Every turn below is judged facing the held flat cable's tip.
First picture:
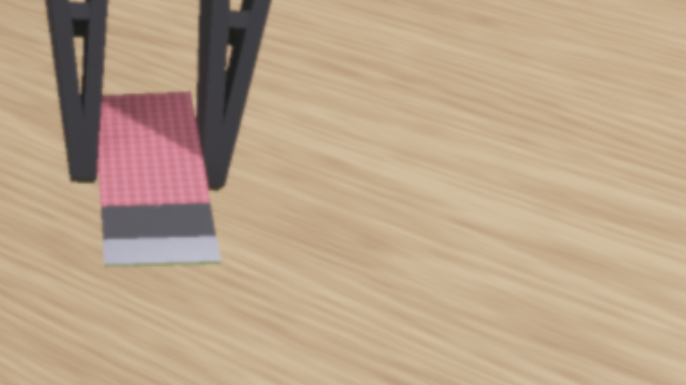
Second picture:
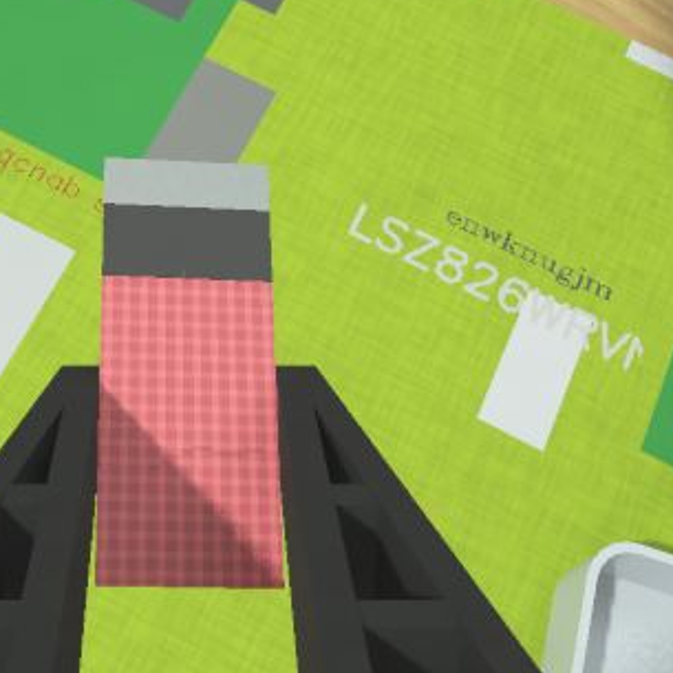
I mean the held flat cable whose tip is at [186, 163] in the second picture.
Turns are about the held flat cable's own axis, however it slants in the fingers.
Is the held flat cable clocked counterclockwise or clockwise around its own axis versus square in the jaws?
Counterclockwise

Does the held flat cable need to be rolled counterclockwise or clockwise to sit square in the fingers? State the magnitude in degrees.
Clockwise, 7°
